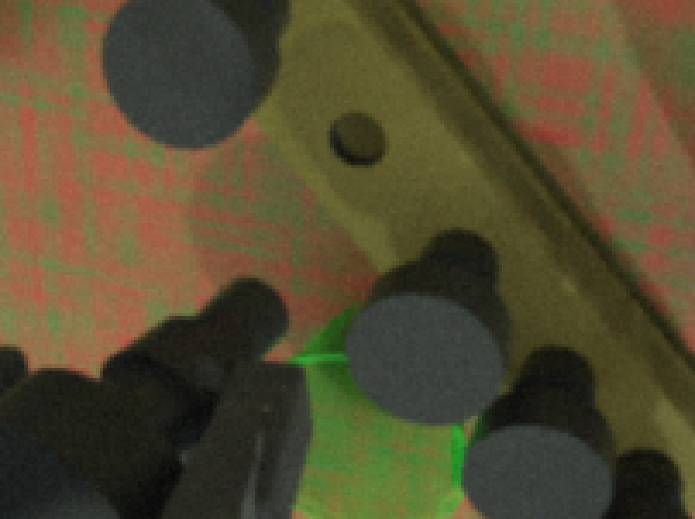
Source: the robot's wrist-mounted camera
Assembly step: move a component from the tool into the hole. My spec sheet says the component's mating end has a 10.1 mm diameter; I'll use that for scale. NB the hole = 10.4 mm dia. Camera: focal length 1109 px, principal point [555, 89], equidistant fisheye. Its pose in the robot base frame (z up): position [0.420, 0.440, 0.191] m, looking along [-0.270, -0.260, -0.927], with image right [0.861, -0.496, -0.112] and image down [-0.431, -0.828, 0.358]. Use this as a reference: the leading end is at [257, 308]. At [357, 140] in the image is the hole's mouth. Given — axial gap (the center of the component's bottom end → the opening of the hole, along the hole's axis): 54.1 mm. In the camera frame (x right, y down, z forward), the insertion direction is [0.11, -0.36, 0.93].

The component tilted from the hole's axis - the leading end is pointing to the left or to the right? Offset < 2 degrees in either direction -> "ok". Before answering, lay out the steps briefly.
Leading end at [257, 308]
30 mm back along its center line: [124, 441]
If it were straight, that would be at [166, 451]
The difference has a component of 44.3 px to the left
At about 8.13 px/mm, that's 44.3 / 8.13 = 5.4 mm
Its rear end leans asin(5.4 / 30) = 10° that way, so its leading end points to the right
Answer: Right
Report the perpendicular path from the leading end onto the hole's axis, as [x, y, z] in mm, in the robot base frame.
[-1.1, 1.0, 0.0]
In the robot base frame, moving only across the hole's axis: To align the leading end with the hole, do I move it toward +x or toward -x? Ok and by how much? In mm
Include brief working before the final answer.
Move to the right ≈ -1.4 mm, along [0.87, -0.50, 0.00]
Move toward the bottom of the picture ≈ -0.3 mm, along [-0.50, -0.87, 0.00]
x: -1.4 × 0.87 + -0.3 × -0.5 = -1.1 mm
Answer: -x, 1.1 mm
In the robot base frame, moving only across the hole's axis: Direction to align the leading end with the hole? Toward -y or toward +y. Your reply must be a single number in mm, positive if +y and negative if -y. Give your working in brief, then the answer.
Move to the right ≈ -1.4 mm, along [0.87, -0.50, 0.00]
Move toward the bottom of the picture ≈ -0.3 mm, along [-0.50, -0.87, 0.00]
y: -1.4 × -0.5 + -0.3 × -0.87 = 1.0 mm
Answer: 1.0
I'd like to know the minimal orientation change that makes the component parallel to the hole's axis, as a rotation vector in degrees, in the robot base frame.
[5, 9, 0]
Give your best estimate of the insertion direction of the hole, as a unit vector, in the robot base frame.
[0.00, 0.00, -1.00]
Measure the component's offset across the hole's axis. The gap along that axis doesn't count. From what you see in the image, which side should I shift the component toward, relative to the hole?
The left
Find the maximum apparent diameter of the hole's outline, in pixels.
60 px
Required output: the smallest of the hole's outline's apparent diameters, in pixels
52 px
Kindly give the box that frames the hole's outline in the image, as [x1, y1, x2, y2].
[329, 112, 386, 167]
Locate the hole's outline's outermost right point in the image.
[386, 141]
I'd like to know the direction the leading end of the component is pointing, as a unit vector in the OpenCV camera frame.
[0.29, -0.34, 0.89]
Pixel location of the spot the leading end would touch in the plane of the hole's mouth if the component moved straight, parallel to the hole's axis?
[365, 142]
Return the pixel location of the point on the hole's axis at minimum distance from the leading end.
[246, 305]
